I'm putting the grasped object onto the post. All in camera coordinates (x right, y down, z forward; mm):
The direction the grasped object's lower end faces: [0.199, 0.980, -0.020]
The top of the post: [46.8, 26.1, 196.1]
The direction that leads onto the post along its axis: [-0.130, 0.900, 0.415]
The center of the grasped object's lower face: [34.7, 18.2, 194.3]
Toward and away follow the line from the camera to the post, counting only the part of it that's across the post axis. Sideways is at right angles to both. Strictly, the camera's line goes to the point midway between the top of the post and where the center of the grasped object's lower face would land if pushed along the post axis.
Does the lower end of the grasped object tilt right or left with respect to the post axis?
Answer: right
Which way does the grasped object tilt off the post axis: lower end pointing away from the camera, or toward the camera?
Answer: toward
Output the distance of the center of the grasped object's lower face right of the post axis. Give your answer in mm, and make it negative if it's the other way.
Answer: -13
